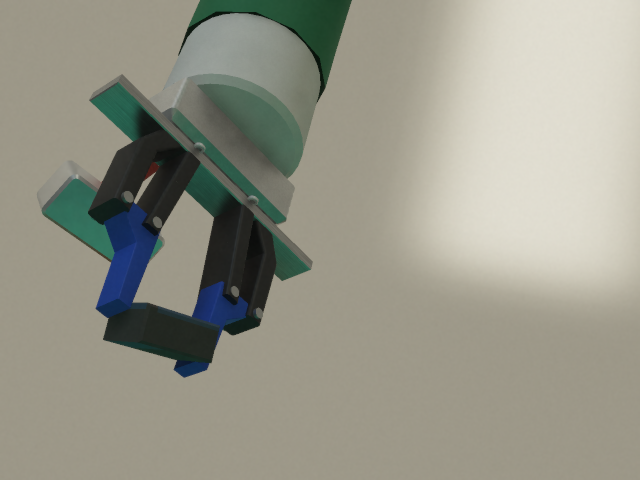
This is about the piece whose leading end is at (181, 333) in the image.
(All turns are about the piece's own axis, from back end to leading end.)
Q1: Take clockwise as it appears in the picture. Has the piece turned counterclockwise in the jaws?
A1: yes
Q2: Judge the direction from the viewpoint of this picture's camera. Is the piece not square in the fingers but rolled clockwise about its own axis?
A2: no
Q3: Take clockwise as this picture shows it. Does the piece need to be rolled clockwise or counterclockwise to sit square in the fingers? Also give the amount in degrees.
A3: clockwise, 20 deg
